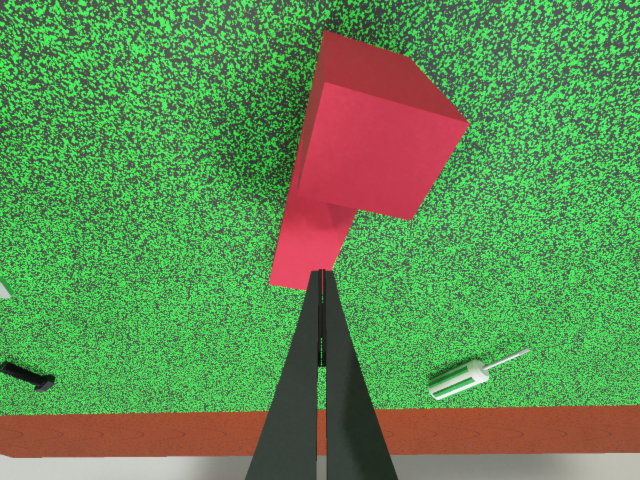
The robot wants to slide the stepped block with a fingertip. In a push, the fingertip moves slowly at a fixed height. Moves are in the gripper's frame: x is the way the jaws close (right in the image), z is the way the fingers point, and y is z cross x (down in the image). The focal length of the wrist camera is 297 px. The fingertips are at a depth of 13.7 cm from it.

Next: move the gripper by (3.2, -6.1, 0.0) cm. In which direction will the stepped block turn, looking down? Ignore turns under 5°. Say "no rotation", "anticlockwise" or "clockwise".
anticlockwise
